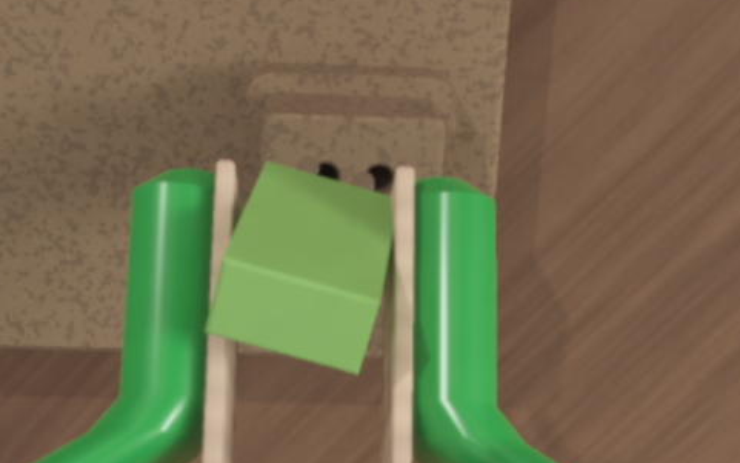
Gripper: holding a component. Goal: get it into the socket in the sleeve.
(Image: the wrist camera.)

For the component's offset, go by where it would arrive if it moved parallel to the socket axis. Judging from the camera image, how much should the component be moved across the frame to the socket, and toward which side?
1.5 mm toward the right
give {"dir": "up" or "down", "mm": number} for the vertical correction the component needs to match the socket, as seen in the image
{"dir": "down", "mm": 1.9}
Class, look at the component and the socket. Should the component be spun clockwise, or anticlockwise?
anticlockwise
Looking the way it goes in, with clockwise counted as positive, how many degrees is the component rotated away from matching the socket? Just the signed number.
+13
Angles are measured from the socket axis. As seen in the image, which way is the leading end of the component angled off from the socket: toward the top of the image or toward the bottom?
top
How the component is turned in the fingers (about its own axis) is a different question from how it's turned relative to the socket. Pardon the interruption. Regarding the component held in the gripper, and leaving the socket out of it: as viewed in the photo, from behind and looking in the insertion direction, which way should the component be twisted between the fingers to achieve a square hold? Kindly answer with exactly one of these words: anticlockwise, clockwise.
anticlockwise
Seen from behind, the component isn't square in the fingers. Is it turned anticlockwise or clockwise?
clockwise
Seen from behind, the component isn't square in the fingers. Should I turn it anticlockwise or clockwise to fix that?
anticlockwise
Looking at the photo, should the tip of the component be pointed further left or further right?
It should be pointed further left.
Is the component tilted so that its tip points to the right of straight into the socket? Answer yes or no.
yes
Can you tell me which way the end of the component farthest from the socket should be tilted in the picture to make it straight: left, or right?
Right
